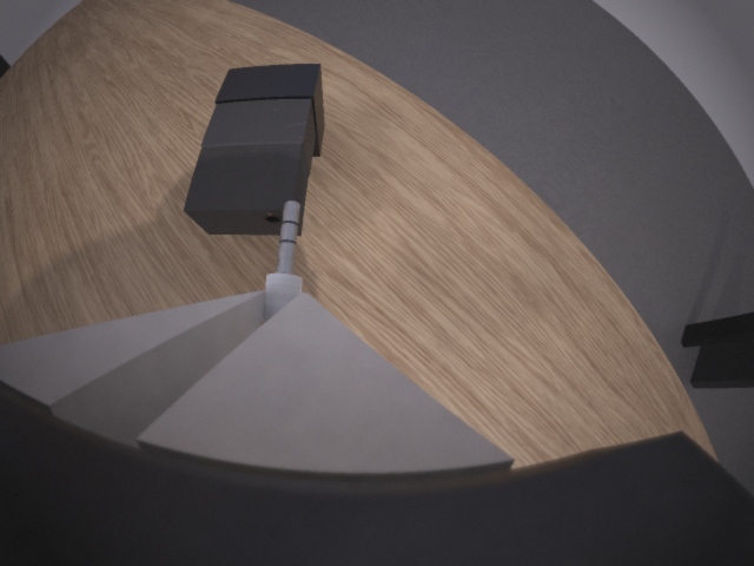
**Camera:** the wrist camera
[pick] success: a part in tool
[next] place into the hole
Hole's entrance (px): [273, 219]
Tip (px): [292, 202]
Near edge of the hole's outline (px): [273, 216]
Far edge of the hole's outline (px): [272, 222]
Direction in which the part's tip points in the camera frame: [0.03, -0.98, 0.20]
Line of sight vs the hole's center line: 67 degrees
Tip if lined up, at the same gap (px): [272, 221]
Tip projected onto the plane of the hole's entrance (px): [293, 200]
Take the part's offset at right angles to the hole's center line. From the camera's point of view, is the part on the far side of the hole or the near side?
The near side
